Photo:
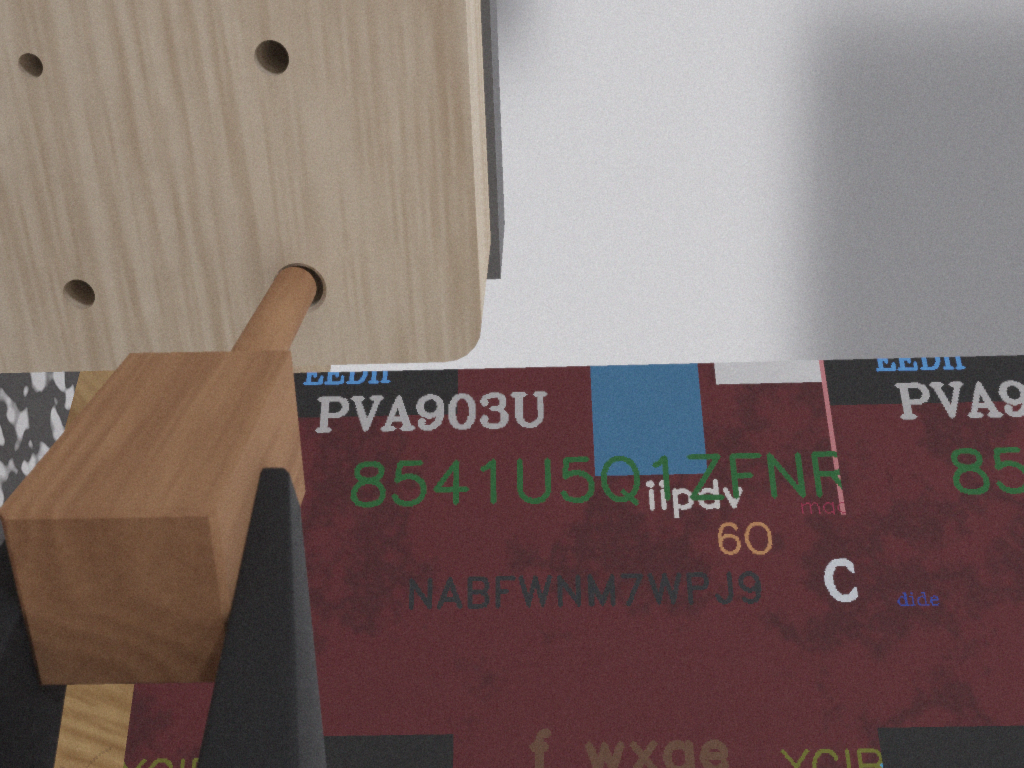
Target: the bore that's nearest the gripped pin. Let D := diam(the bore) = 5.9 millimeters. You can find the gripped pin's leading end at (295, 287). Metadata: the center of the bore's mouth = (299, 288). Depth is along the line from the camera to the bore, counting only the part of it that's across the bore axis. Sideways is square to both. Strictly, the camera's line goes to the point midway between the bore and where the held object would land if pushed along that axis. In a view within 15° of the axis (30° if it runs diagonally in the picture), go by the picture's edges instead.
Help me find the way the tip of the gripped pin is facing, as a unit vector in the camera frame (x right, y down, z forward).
[-0.01, -0.40, 0.92]
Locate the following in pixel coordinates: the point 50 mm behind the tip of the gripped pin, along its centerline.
(194, 471)
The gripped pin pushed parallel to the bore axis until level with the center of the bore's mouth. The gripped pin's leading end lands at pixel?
(295, 286)
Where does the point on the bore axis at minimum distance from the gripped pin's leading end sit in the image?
(299, 289)
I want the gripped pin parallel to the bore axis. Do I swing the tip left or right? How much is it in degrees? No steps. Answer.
0 degrees
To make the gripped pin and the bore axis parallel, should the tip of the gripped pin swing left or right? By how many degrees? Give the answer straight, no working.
0 degrees
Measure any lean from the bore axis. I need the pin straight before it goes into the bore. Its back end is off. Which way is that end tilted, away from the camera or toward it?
Toward the camera.
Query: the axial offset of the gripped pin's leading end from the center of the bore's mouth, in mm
0.2 mm
